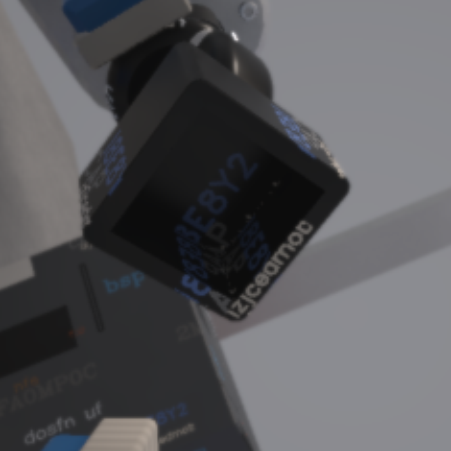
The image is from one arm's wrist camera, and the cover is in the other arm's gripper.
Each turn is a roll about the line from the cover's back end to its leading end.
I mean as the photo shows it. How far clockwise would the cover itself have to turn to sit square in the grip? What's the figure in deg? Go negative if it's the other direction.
23
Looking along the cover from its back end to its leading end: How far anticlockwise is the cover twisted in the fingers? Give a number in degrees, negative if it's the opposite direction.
-23
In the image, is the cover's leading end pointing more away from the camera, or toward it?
toward
